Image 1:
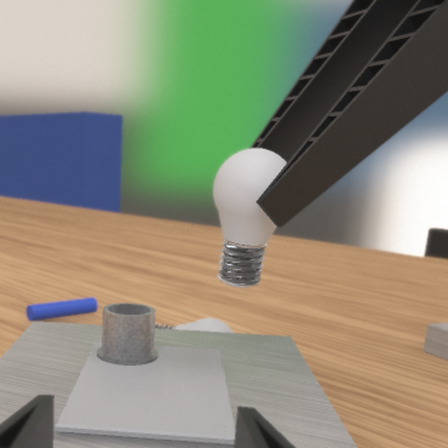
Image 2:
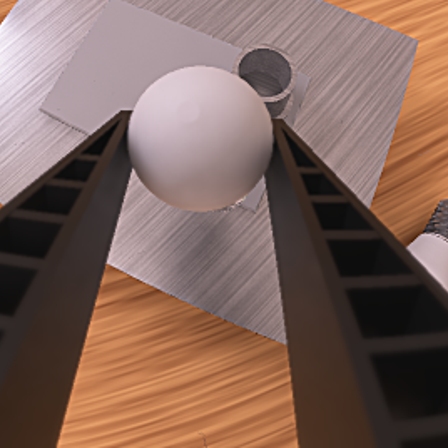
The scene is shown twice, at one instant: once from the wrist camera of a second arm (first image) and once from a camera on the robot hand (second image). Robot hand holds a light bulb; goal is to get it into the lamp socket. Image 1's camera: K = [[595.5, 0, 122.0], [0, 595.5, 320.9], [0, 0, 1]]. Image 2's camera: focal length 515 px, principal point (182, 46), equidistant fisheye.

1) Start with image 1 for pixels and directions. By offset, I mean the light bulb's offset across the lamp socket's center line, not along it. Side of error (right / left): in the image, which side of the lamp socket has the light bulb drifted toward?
Right
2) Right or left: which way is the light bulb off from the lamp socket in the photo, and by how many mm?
Right, 42.2 mm
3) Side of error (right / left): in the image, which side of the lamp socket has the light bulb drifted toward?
Right
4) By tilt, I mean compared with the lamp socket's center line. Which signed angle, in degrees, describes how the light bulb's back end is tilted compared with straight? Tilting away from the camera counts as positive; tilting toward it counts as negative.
-9°
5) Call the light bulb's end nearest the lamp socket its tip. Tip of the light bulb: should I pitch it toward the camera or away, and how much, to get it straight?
Toward, 9°
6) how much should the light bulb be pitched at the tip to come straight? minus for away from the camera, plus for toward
+9°
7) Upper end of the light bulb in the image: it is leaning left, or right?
right
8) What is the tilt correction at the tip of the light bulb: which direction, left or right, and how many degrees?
Right, 4°
